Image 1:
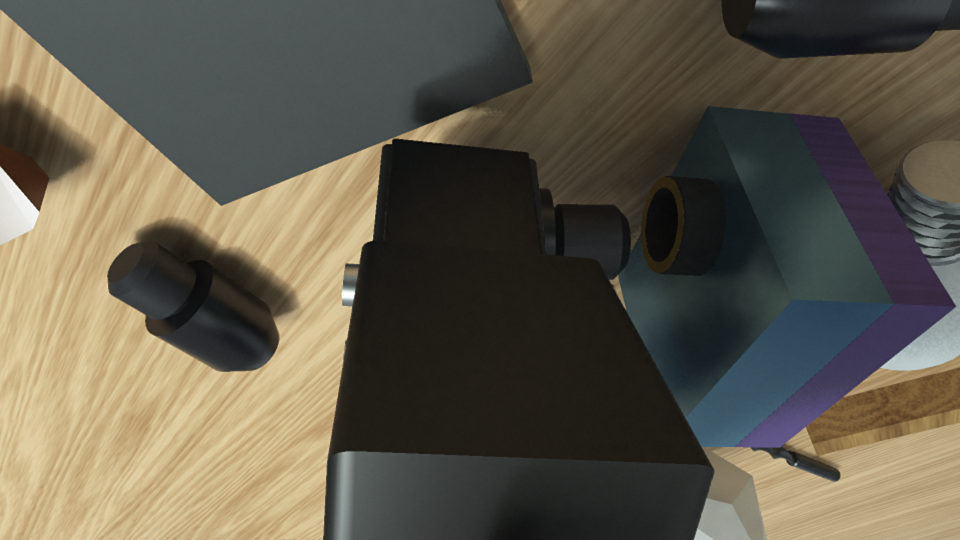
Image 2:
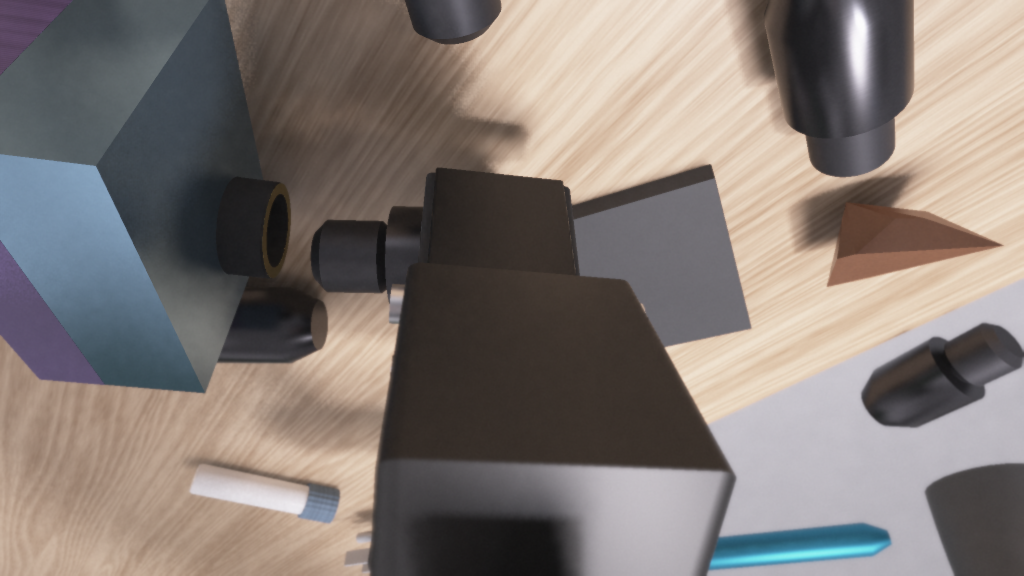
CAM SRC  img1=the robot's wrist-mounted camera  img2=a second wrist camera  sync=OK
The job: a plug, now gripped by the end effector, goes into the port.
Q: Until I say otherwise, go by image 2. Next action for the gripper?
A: Tilt the plug's rear end 5 deg toward the bottom of the picture and 4 deg further from the camera, pivoting on its tip. Shift the plug 3.8 mm toward the top of the picture and 3.2 mm further from the camera. Then push it straight in.
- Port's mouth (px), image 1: (660, 225)
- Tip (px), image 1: (623, 242)
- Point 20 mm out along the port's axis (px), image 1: (557, 218)
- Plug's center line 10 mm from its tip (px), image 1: (568, 242)
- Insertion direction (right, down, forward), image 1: [0.99, 0.05, 0.16]
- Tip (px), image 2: (317, 255)
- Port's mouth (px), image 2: (277, 230)
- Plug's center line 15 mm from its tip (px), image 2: (399, 257)
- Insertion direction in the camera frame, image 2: [-0.99, -0.11, -0.11]
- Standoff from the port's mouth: 8.5 mm
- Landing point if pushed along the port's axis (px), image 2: (270, 250)
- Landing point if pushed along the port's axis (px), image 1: (667, 244)
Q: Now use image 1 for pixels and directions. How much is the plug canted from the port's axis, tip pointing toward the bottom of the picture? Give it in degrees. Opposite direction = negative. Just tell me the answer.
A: -3
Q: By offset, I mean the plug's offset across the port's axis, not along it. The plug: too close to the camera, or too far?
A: Too close
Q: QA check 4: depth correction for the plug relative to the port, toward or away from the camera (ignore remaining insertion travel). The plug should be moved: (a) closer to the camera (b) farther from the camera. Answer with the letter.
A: b
